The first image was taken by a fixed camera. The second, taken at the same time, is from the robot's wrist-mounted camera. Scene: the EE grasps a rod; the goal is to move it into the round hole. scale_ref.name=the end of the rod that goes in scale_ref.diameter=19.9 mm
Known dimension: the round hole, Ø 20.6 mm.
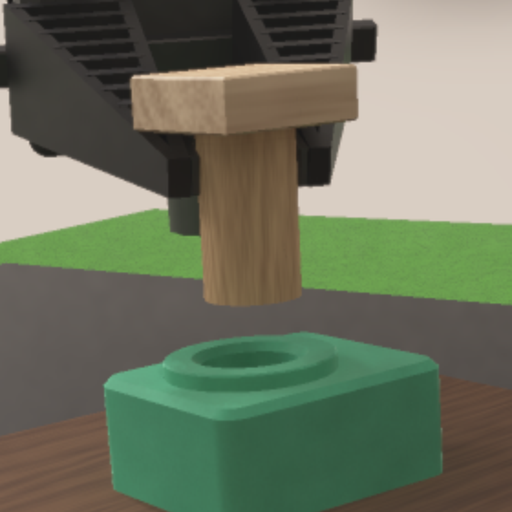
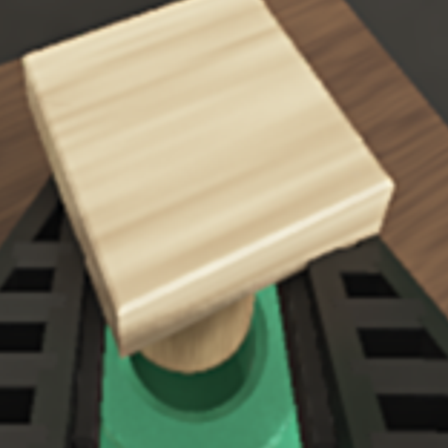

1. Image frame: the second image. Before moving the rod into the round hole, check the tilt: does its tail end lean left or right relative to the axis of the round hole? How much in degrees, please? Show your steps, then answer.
Tip at (184, 293)
30 mm back along its center line: (190, 184)
If it were straight, that would be at (194, 184)
The difference has a component of 4.5 px left
At about 7.97 px/mm, that's 4.5 / 7.97 = 0.6 mm
Its tail end leans asin(0.6 / 30) = 1° that way, so its tip points right
=> left, 1 degree
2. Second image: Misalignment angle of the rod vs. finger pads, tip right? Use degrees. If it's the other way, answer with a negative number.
0
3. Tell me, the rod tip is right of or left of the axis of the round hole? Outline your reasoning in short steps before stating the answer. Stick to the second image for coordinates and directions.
Tip at (184, 293), round hole at (191, 329)
Gap along the axis ≈ 12.0 mm
Pushed straight in, it lands at (181, 328)
Its miss has a component of 9.7 px left
Scale that way ≈ 6.44 px/mm
Offset = 9.7 / 6.44 = 1.5 mm
=> left
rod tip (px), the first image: (253, 296)
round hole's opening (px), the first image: (249, 354)
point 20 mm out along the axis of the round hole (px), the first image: (243, 258)
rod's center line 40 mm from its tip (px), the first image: (243, 96)
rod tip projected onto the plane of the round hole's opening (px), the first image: (256, 353)
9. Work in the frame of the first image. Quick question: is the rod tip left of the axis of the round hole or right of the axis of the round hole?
right
